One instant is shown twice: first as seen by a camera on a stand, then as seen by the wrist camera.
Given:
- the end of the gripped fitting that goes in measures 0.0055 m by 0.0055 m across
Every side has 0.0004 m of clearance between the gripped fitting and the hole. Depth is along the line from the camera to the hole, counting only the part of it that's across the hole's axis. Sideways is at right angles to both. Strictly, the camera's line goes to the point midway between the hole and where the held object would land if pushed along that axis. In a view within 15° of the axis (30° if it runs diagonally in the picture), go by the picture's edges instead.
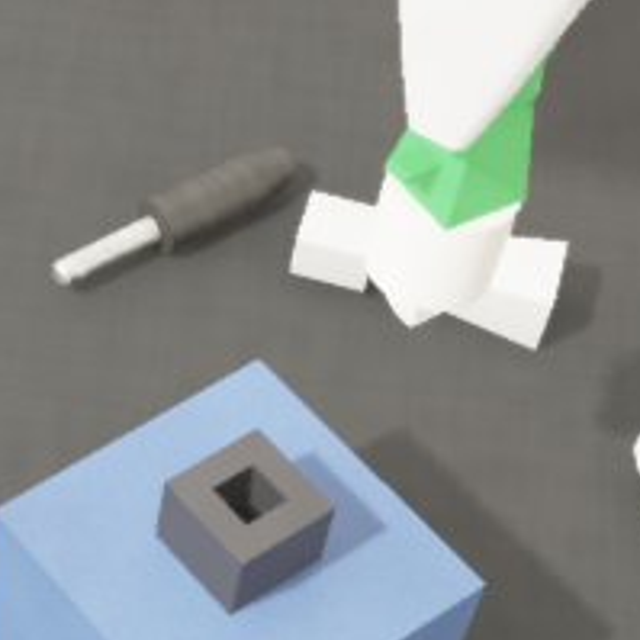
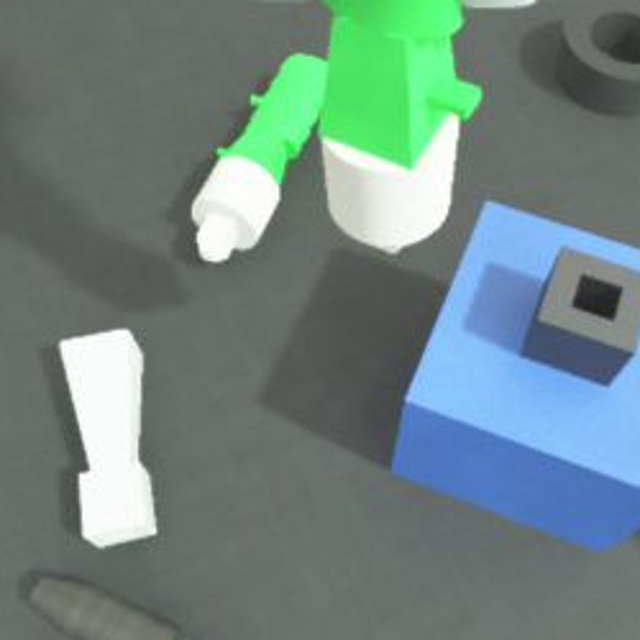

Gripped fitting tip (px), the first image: (411, 315)
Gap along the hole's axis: 5.3 mm
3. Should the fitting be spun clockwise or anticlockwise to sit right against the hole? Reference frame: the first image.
anticlockwise
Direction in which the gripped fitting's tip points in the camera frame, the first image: [-0.06, 0.61, 0.79]
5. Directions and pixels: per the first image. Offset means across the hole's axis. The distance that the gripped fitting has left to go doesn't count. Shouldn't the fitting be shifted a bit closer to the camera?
Yes
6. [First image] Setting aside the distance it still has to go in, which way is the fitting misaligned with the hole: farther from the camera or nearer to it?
Farther
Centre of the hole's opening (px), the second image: (597, 297)
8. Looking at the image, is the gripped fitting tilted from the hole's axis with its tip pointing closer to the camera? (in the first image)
Yes
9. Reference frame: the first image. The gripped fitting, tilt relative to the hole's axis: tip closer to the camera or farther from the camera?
Closer
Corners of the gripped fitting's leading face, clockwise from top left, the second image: (383, 231), (402, 238), (392, 253), (374, 246)
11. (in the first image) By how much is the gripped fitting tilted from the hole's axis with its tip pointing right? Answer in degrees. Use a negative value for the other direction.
-1.1
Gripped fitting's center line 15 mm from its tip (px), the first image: (441, 224)
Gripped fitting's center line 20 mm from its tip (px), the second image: (388, 127)
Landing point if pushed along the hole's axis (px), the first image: (402, 344)
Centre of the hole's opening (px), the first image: (249, 494)
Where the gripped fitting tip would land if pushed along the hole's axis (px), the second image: (386, 265)
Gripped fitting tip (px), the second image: (388, 242)
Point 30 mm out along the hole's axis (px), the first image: (289, 325)
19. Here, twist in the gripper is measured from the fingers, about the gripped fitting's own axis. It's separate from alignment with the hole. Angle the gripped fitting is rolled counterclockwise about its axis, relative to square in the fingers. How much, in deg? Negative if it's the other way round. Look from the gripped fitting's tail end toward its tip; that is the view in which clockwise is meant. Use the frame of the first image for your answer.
-25.9
